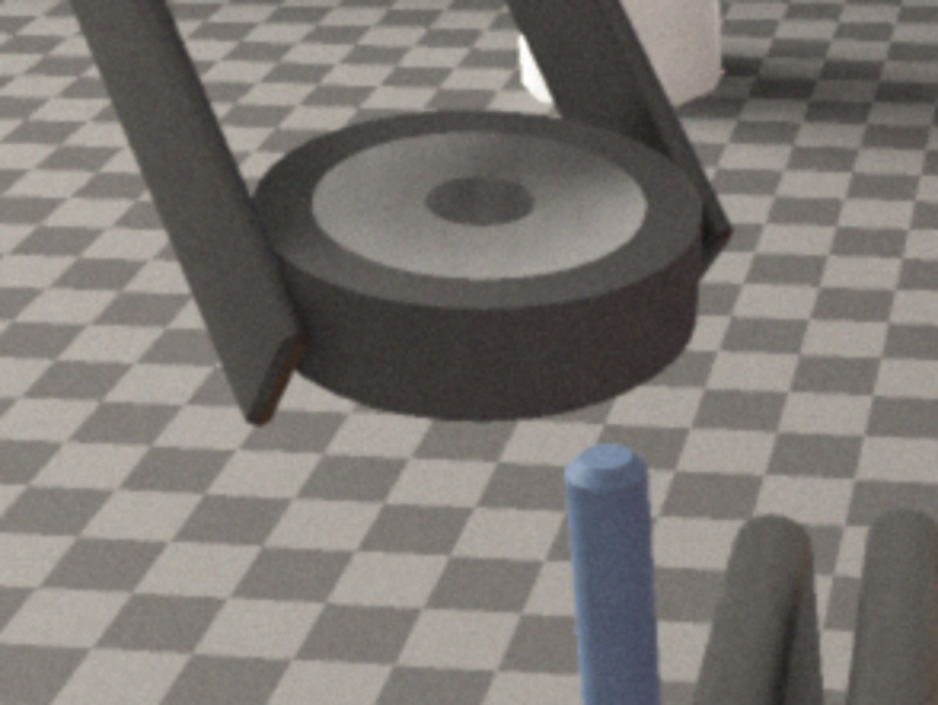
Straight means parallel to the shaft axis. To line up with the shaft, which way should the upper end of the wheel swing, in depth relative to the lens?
Away from the lens

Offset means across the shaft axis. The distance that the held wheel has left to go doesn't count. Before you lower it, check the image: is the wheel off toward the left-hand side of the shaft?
Yes

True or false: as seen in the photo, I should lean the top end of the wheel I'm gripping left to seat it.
True

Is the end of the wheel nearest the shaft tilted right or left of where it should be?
left

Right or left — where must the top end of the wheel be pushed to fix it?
It must be pushed to the left.

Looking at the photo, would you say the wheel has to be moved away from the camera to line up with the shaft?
Yes
